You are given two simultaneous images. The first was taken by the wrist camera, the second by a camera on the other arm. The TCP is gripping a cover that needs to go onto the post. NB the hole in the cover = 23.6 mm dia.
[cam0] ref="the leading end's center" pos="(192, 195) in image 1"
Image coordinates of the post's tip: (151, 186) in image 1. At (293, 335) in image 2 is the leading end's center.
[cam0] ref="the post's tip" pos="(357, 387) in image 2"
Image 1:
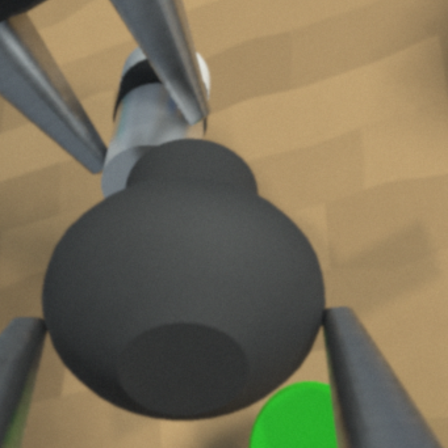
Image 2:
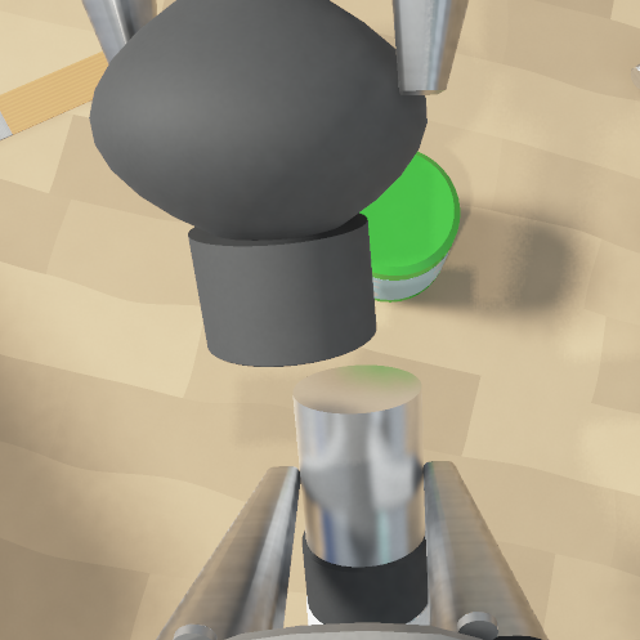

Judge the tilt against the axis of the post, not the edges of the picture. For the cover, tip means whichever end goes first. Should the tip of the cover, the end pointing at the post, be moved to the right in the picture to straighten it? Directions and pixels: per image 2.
No

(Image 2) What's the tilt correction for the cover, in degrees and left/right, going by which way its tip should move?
2° left

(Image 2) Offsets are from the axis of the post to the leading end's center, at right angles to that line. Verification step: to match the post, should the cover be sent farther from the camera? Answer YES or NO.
NO

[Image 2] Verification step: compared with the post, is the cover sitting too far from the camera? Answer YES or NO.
YES

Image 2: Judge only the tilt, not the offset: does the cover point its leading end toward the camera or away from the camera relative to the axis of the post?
away

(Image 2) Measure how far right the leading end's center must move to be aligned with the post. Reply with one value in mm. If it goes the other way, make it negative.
+10.6

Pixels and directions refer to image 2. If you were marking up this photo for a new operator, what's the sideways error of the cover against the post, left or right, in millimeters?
Left, 10.6 mm
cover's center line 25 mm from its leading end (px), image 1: (188, 264)
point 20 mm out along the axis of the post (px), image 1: (143, 239)
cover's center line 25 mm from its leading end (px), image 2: (275, 193)
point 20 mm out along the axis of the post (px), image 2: (351, 279)
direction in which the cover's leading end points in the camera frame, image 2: [0.04, 0.92, 0.39]
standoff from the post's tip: 9.7 mm
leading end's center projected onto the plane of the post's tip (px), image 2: (298, 386)
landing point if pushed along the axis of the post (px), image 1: (193, 171)

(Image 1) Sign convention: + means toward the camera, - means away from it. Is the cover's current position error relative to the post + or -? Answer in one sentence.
The error is +.

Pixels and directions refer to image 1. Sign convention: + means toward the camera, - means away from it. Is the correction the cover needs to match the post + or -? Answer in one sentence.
The correction is -.
